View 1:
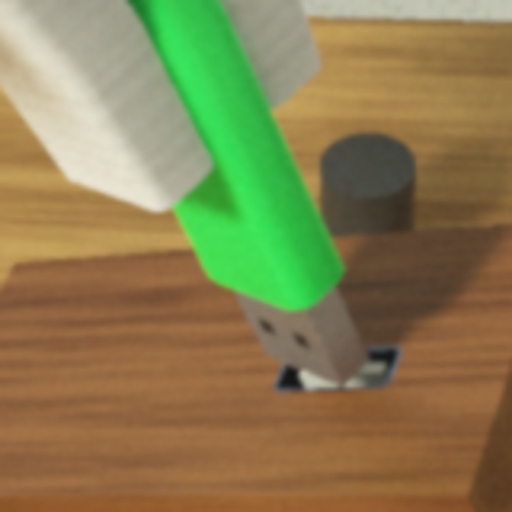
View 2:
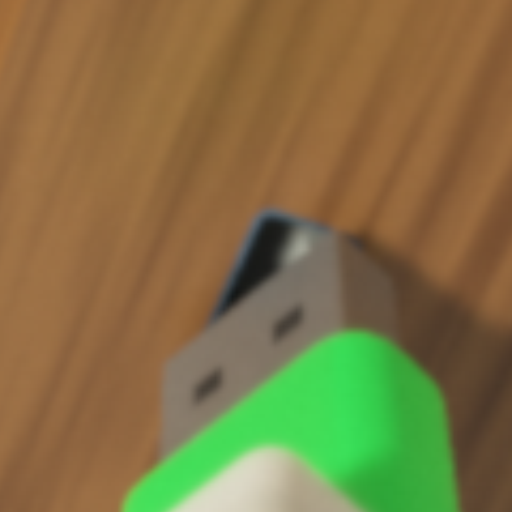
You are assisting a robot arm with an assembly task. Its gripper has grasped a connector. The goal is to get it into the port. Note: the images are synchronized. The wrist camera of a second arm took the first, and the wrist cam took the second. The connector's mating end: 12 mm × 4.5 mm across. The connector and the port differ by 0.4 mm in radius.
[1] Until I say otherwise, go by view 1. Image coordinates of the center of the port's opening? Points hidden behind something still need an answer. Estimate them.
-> [337, 369]
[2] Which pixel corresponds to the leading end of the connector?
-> [318, 358]
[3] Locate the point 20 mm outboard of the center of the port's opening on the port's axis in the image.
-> [267, 226]
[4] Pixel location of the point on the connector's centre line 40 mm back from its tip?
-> [165, 49]
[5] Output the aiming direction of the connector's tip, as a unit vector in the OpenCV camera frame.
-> [0.40, 0.68, 0.61]
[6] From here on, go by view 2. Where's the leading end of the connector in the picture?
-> [277, 322]
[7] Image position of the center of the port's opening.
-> [266, 328]
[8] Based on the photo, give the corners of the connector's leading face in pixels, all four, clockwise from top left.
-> [161, 363], [335, 223], [395, 281], [221, 416]
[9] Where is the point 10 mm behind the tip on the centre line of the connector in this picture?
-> [280, 433]
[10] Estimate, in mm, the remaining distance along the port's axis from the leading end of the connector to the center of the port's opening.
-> 1.8 mm
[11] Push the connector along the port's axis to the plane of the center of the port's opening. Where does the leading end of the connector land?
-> [276, 304]
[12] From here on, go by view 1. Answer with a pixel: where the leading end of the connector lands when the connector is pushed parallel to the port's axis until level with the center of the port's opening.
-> [324, 370]
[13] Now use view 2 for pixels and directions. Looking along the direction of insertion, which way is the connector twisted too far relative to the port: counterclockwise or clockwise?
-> clockwise
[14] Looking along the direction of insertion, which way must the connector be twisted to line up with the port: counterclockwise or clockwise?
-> counterclockwise
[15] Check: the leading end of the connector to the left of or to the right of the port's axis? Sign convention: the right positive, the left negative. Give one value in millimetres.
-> 0.6
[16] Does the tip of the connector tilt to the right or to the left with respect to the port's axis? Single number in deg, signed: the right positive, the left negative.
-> 0.0
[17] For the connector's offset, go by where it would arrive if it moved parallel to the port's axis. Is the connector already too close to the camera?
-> Yes
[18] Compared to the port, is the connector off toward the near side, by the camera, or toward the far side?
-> Toward the near side, 1.4 mm.
